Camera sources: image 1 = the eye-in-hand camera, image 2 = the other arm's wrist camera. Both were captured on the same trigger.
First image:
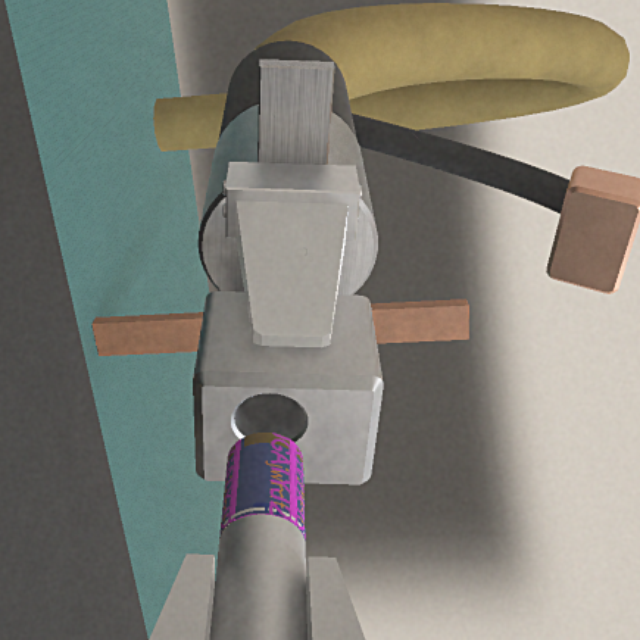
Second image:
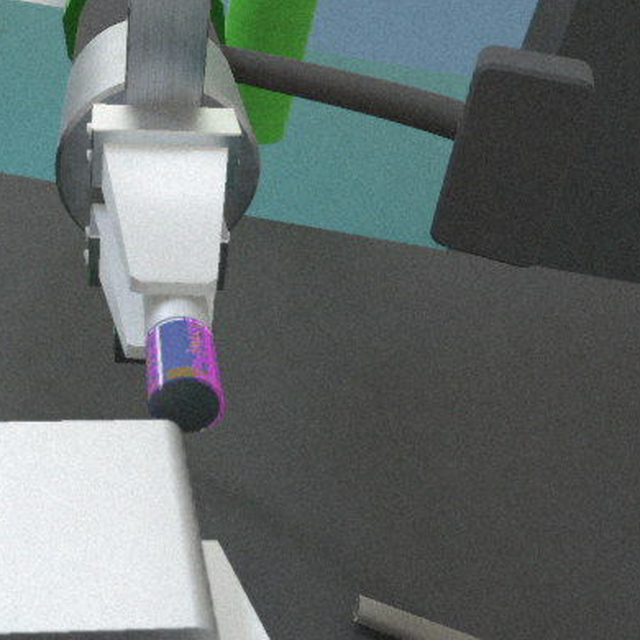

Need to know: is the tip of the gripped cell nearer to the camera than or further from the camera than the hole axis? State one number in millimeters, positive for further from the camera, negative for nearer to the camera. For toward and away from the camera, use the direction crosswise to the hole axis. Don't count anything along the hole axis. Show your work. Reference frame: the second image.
The second image: tip at [186, 407], hole at [85, 535]
The first image: tip at [265, 459], hole at [269, 421]
Let g be the gap along the axis, d the offset away from the second image's camera, and s the offset to the right in the second image
s ≈ 19.8 mm
In the second image it looks 20.9 mm out along the axis: 0.78 g - 0.62 d + 0.06 s = 20.9
In the first image it looks -0.6 mm across the axis (right is positive): -0.99 d + 0.14 s = -0.6
Solving: g = 28.0 mm, d = 3.4 mm
Answer: 3.4

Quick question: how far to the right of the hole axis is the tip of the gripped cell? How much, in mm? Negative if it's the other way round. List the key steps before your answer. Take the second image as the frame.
Tip at [186, 407], hole at [85, 535]
Gap along the axis ≈ 28.1 mm
Pushed straight in, it lands at [212, 536]
Its miss has a component of 125.7 px to the right
Scale that way ≈ 6.36 px/mm
Offset = 125.7 / 6.36 = 19.8 mm
Answer: 19.8

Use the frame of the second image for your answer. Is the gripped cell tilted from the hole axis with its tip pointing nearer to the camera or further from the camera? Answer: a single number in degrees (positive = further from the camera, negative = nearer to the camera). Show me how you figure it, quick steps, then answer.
Tip at [186, 407]
30 mm back along its center line: [175, 310]
If it were straight, that would be at [166, 309]
The difference has a component of 1.5 px further from the camera
At about 3.63 px/mm, that's 1.5 / 3.63 = 0.4 mm
Its tail end leans asin(0.4 / 30) = 1° that way, so its tip points nearer to the camera
Answer: -1

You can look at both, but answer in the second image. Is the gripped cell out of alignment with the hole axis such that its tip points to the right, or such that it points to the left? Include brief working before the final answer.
Tip at [186, 407]
30 mm back along its center line: [175, 310]
If it were straight, that would be at [166, 309]
The difference has a component of 9.1 px to the right
At about 4.49 px/mm, that's 9.1 / 4.49 = 2.0 mm
Its tail end leans asin(2.0 / 30) = 4° that way, so its tip points to the left
Answer: left
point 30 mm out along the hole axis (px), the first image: [266, 536]
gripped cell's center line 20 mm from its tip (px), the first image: [261, 552]
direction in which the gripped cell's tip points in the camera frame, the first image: [0.00, -0.43, 0.90]
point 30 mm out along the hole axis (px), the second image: [80, 398]
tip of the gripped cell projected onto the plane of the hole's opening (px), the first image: [268, 357]
